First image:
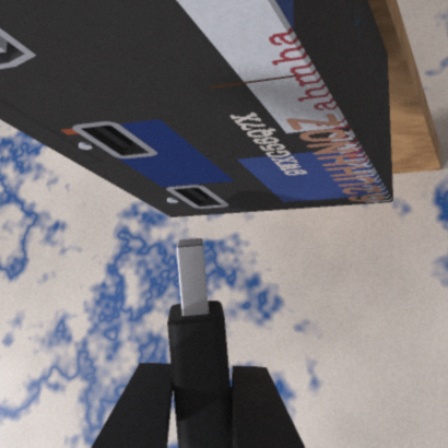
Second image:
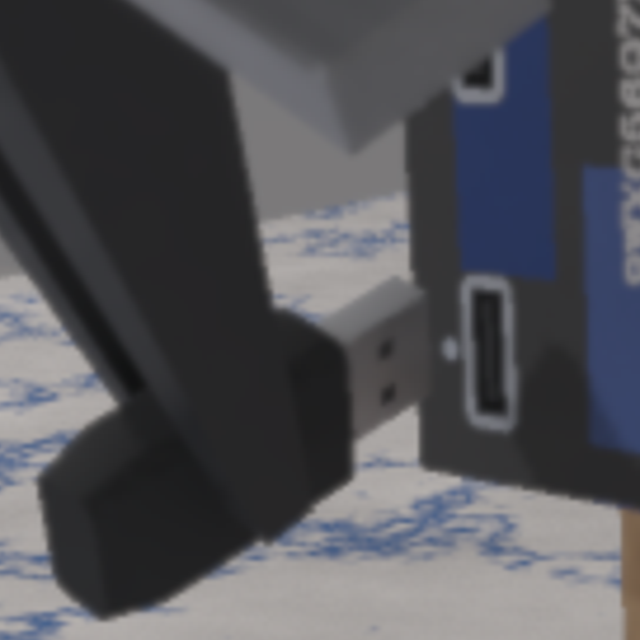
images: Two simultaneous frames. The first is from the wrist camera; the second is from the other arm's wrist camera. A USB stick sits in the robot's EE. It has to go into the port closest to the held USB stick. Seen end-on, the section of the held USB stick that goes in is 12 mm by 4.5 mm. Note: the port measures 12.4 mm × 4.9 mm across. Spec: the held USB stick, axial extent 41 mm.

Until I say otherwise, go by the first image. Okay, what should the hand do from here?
Tilt the USB stick's tail end 7° left and 18° to the near side, pivoting on its tip. Turn it 23° counterclockwise, as seen from its tail end. Move the USB stick 0.0013 m right and 0.0029 m to the far side. Then guide it straight in.
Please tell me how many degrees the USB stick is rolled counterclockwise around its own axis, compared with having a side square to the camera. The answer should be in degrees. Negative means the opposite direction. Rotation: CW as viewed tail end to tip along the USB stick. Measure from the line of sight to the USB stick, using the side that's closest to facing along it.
1
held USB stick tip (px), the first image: (189, 241)
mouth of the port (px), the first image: (198, 197)
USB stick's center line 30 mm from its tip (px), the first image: (204, 411)
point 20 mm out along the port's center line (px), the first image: (194, 307)
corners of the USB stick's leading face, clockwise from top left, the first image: (177, 239), (202, 237), (203, 243), (176, 246)
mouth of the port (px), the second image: (489, 353)
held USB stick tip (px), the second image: (414, 334)
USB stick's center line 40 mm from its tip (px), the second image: (82, 543)
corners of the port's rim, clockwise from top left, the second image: (469, 286), (503, 290), (508, 419), (475, 414)
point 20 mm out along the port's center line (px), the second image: (322, 384)
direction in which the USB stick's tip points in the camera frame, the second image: [0.74, -0.52, 0.42]
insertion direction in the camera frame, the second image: [0.80, -0.22, 0.55]
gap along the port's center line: 0.0090 m
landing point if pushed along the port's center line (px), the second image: (487, 320)
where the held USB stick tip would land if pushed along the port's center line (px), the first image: (191, 192)
